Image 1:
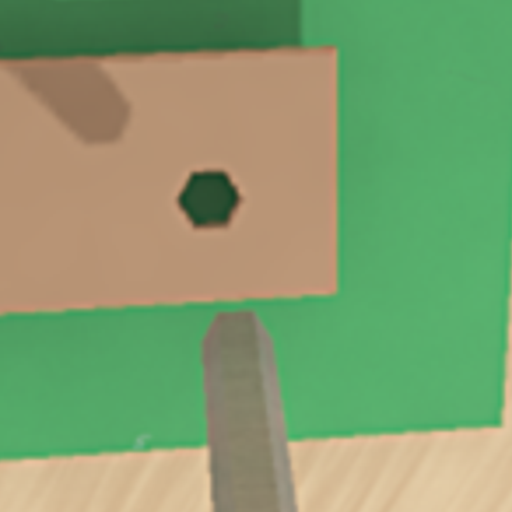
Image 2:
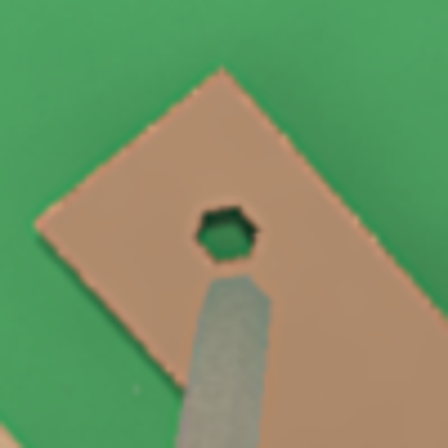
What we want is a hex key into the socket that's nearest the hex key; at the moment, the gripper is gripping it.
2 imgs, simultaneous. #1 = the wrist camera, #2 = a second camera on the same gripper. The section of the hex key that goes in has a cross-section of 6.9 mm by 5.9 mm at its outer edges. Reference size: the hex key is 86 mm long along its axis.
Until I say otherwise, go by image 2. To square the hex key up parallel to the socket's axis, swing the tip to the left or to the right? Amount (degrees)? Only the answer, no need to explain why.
right, 2°

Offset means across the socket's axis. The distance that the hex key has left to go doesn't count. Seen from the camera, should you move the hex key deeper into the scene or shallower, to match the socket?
Deeper

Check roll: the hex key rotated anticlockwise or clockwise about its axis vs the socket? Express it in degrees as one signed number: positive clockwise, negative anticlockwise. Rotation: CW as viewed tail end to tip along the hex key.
0

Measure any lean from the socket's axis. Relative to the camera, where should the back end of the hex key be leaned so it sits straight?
Toward the camera

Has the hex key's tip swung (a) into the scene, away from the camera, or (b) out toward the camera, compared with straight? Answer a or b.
b

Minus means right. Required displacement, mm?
2.5 mm

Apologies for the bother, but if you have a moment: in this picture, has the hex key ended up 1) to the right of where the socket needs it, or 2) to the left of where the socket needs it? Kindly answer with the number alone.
1
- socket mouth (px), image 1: (209, 200)
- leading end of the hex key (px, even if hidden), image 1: (236, 338)
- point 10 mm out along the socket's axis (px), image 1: (217, 233)
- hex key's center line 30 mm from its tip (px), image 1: (252, 487)
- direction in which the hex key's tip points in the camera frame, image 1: [-0.09, -0.58, 0.81]
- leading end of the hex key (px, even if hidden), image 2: (235, 304)
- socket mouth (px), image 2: (226, 237)
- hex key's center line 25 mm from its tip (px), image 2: (218, 434)
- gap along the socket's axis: 26.2 mm
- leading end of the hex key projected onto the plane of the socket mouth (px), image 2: (257, 208)
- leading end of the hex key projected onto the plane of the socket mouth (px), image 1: (214, 241)
